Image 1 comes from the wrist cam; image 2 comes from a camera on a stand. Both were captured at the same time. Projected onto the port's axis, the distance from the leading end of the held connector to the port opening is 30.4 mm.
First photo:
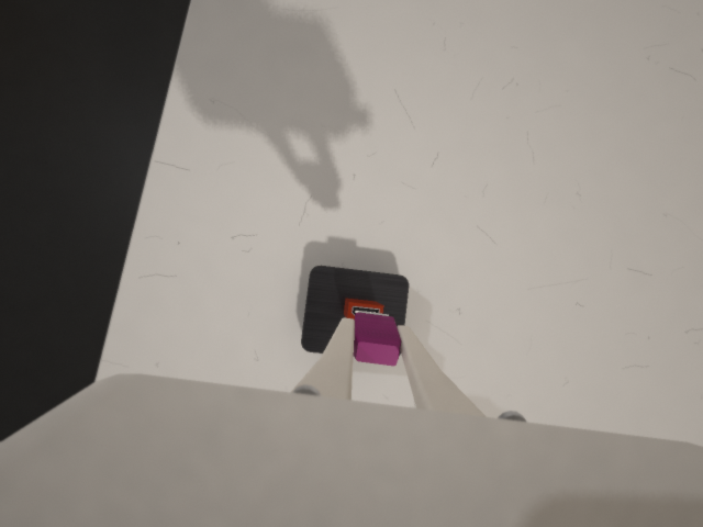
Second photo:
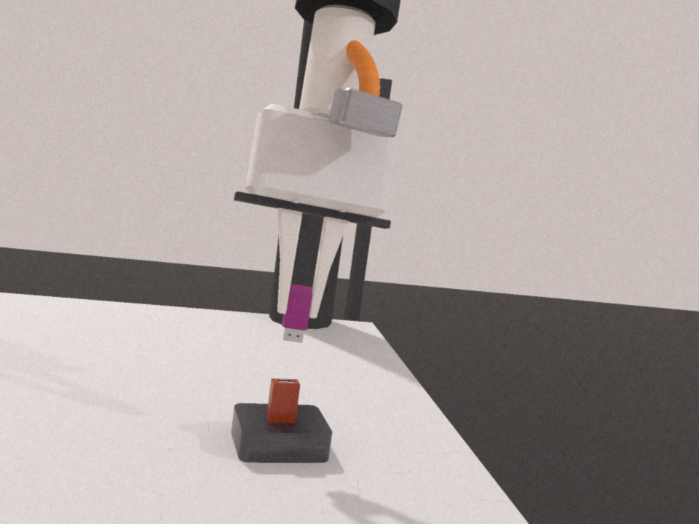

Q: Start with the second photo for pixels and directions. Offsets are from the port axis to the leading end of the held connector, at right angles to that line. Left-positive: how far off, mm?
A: -1.0 mm
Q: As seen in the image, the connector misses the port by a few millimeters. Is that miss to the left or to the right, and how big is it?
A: To the right, 1.0 mm
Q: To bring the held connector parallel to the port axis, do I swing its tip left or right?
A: right
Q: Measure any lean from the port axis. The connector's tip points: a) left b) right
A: a
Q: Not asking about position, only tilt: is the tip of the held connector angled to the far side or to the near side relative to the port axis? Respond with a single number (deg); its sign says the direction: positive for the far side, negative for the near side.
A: -12.4
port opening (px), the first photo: [365, 312]
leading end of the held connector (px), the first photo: [372, 317]
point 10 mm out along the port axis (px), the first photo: [368, 315]
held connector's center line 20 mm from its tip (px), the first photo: [374, 332]
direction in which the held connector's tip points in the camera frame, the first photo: [-0.01, -0.15, 0.99]
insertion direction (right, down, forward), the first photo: [-0.12, 0.04, 0.99]
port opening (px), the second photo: [285, 381]
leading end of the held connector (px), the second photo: [292, 341]
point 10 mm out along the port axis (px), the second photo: [287, 367]
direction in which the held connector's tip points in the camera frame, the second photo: [-0.16, 0.99, -0.04]
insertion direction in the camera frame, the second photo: [-0.13, 0.98, 0.18]
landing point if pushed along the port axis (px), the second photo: [287, 381]
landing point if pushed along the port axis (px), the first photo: [364, 310]
